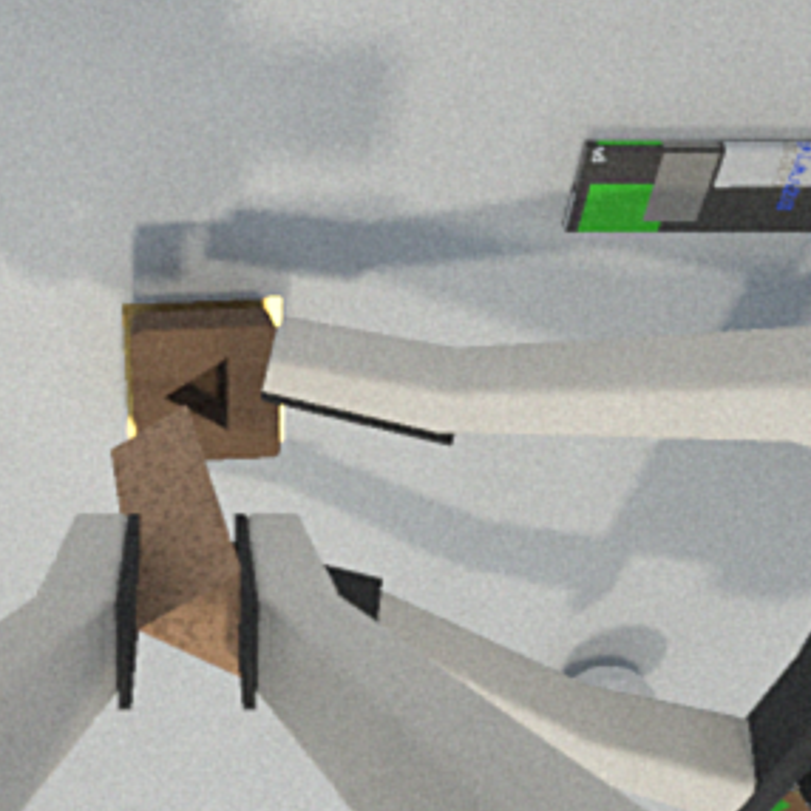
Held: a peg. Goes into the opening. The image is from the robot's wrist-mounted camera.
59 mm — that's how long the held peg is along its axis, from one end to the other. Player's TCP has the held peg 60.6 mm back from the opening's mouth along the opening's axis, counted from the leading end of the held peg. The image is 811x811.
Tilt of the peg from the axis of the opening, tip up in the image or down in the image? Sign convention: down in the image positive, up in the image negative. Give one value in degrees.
-4.7

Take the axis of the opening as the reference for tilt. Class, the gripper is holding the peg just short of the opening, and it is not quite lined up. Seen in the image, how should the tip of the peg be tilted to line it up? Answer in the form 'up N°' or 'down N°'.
down 4.7°

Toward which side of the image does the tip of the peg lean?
Left

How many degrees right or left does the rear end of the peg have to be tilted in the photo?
4.7° left.

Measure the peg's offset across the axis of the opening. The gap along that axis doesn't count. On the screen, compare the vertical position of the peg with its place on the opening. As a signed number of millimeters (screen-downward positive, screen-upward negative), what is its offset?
-6.2 mm

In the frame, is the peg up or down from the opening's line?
It's up from the line in the frame.
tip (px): x=161, y=447
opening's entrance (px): x=206, y=395
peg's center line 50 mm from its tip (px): x=197, y=591
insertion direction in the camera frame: [-0.02, -0.37, 0.93]
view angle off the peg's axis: 20.8 degrees
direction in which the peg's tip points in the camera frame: [-0.10, -0.44, 0.89]
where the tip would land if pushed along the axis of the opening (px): x=159, y=365
